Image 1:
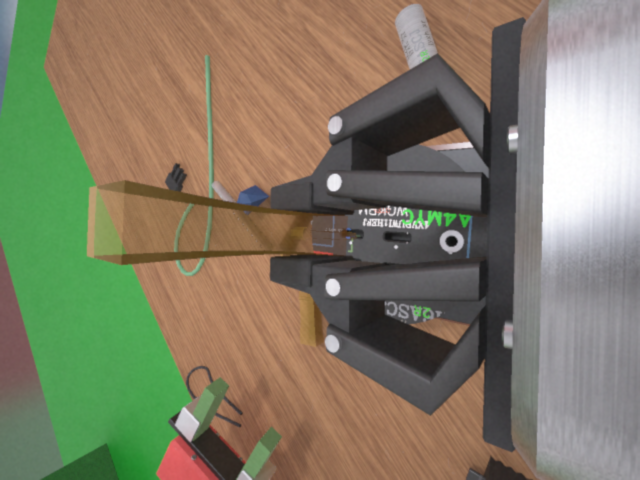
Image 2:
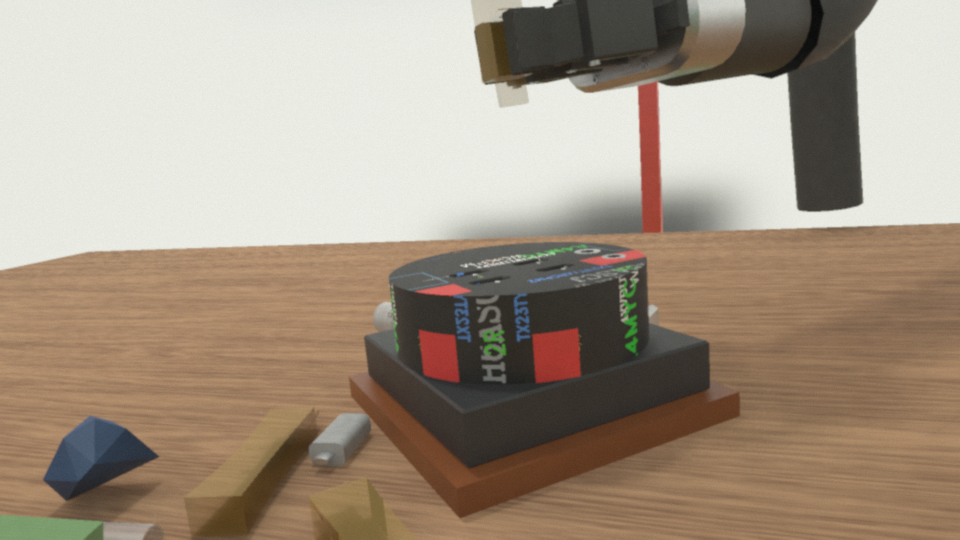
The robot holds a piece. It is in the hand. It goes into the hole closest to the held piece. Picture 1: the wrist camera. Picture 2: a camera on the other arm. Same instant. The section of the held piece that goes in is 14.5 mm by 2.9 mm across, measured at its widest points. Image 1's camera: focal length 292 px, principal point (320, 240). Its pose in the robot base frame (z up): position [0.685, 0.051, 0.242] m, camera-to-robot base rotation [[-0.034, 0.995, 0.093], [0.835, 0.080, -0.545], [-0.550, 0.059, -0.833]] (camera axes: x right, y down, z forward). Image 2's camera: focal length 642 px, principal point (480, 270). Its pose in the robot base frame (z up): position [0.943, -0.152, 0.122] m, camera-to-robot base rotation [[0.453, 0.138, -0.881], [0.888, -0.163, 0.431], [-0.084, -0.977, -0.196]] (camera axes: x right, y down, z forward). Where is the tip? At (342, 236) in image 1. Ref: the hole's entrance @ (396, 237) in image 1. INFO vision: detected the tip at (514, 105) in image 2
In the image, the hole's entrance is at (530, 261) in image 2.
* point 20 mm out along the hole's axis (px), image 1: (384, 238)
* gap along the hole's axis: 69 mm

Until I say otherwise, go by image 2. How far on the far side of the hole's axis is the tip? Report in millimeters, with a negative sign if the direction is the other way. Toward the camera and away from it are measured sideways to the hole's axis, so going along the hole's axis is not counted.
+3

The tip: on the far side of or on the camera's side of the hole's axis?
far side

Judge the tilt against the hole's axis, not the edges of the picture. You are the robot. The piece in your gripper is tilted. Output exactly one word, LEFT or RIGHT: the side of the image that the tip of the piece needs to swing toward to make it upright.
LEFT

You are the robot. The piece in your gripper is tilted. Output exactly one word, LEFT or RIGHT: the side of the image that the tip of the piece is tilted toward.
RIGHT
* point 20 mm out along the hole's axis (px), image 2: (527, 217)
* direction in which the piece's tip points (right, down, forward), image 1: [0.61, 0.02, 0.79]
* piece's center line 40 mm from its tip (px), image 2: (497, 9)

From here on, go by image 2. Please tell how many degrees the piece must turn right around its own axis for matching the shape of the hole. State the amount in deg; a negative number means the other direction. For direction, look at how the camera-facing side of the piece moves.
-2
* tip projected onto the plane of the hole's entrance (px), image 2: (525, 260)
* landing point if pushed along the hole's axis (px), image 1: (396, 230)
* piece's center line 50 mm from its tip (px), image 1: (244, 230)

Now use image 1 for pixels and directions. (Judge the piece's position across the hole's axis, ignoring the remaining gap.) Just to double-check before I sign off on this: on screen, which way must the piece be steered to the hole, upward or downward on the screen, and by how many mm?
Downward, 4 mm
